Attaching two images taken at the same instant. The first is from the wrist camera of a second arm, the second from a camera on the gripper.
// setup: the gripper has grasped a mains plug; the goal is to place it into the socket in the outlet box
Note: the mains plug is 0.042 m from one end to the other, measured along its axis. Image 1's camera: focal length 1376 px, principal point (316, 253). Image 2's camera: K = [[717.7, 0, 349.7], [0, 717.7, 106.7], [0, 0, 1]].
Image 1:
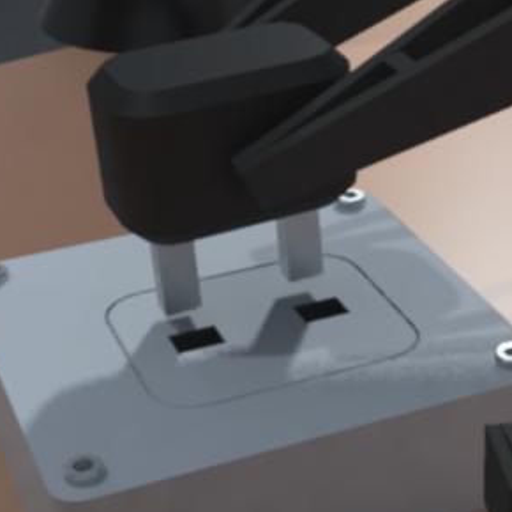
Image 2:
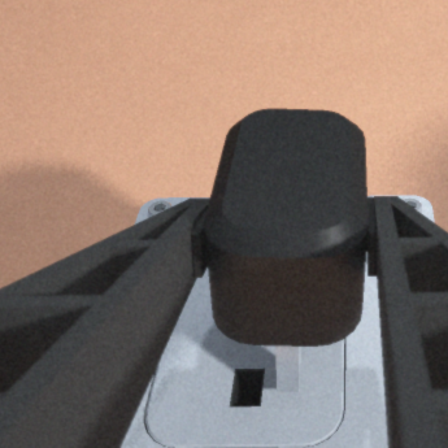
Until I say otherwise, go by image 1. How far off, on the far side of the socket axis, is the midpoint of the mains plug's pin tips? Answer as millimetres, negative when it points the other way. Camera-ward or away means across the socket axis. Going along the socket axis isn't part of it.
7.5

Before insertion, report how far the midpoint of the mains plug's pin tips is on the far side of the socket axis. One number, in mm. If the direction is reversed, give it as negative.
7.5

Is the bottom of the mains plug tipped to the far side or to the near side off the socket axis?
near side

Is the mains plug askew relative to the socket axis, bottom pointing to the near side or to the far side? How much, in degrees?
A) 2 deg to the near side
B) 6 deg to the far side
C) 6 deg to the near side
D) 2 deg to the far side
A

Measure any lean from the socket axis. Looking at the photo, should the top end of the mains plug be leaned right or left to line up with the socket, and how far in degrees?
Right, 3°
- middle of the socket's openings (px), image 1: (260, 324)
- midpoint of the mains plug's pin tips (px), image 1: (242, 291)
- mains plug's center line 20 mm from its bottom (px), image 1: (230, 183)
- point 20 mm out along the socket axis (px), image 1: (255, 215)
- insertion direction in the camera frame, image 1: [0.01, 0.88, 0.48]
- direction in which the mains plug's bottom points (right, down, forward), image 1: [0.07, 0.89, 0.46]
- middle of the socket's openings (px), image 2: (254, 338)
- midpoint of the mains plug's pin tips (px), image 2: (293, 331)
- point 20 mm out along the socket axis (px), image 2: (244, 268)
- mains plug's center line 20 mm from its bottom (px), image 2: (292, 257)
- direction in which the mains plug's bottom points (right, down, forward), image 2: [-0.04, 0.85, 0.53]
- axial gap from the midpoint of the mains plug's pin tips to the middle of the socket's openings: 2.0 mm
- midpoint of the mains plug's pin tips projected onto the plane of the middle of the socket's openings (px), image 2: (293, 338)
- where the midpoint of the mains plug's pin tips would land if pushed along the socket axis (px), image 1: (242, 301)
